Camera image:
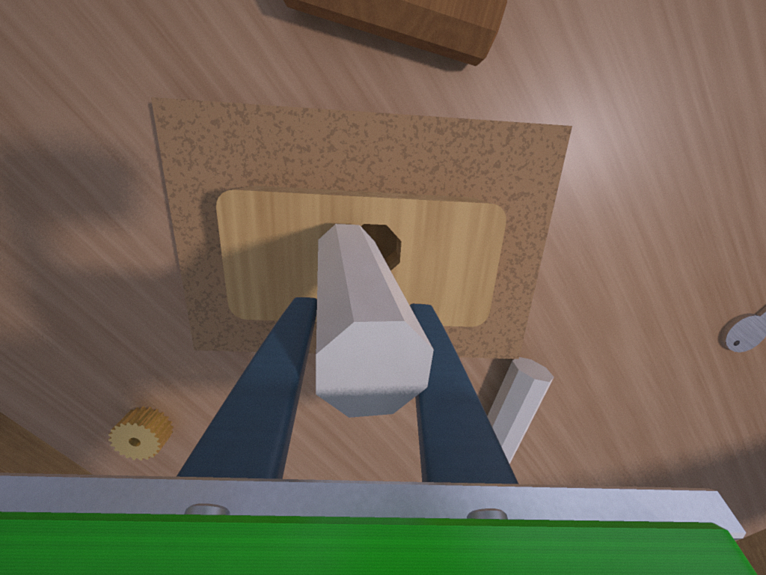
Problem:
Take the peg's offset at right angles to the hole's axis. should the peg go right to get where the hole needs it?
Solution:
yes
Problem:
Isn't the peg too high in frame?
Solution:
Yes
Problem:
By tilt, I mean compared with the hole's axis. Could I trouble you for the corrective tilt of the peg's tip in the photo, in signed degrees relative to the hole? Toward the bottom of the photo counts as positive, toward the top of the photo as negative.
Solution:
+4°
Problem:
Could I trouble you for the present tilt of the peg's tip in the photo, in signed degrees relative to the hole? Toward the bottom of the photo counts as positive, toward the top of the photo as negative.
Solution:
-4°
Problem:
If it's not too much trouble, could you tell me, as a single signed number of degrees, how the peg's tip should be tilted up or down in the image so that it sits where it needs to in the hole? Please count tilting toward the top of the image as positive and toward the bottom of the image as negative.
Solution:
-4°
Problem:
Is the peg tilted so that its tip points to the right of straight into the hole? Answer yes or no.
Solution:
no
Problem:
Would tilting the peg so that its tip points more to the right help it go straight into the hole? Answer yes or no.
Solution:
yes
